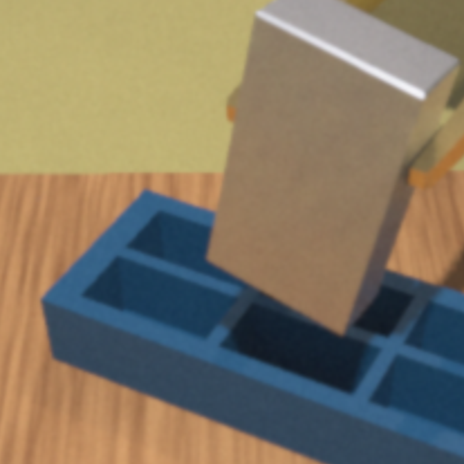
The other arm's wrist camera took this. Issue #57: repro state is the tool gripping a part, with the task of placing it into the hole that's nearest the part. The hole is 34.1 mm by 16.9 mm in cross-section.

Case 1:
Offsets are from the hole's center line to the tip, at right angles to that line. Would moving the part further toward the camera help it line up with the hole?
No
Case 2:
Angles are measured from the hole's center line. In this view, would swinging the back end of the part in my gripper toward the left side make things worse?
No
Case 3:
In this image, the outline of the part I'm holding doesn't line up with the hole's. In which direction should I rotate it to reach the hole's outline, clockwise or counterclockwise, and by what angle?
Counterclockwise, 4°.
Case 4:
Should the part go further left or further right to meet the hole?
right
